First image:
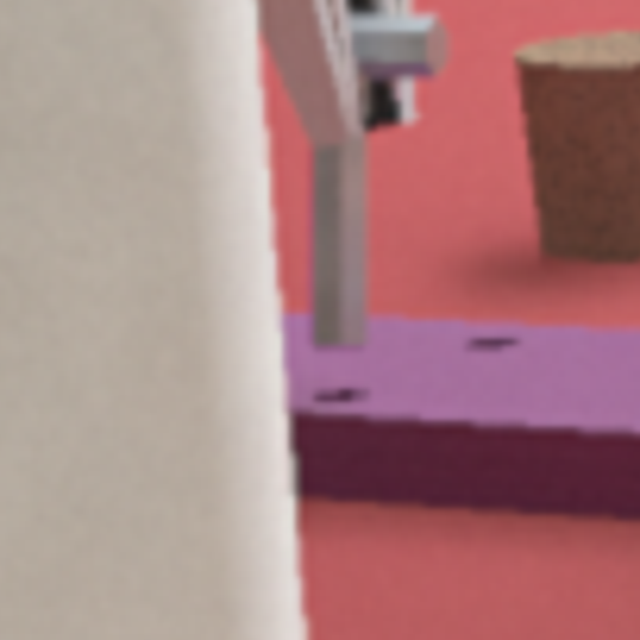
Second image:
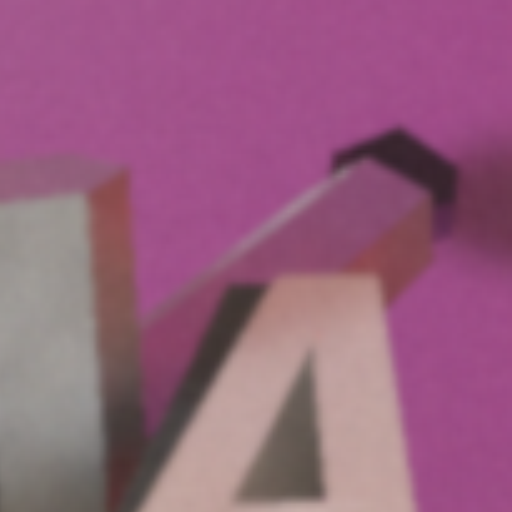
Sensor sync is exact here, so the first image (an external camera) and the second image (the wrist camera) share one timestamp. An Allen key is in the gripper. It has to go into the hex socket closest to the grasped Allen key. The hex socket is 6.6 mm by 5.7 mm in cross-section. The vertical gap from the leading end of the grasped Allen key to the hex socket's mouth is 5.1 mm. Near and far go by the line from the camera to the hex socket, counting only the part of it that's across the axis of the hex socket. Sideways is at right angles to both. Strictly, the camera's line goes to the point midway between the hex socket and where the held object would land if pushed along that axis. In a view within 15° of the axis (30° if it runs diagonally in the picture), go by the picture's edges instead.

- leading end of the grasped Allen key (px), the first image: [338, 347]
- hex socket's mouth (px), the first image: [340, 395]
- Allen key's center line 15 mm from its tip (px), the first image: [338, 202]
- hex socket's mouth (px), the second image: [391, 195]
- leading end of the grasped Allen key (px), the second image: [373, 225]
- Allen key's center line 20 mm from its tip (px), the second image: [186, 383]
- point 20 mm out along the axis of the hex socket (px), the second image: [310, 338]
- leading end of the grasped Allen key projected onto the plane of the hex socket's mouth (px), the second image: [391, 193]
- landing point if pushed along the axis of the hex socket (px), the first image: [341, 395]

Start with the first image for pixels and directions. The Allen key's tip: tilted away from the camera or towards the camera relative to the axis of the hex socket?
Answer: towards

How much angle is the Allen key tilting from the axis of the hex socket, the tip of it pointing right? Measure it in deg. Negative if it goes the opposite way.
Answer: -4.2

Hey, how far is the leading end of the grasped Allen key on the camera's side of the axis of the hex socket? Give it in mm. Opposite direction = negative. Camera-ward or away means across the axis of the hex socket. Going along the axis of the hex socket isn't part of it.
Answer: 0.0

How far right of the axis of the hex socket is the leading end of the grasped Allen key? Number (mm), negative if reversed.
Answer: 0.1

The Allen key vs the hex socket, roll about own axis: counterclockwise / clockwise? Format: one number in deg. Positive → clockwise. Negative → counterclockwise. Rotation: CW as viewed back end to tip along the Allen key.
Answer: -9.2

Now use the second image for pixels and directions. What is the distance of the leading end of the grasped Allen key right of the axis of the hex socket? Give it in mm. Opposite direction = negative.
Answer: 0.0
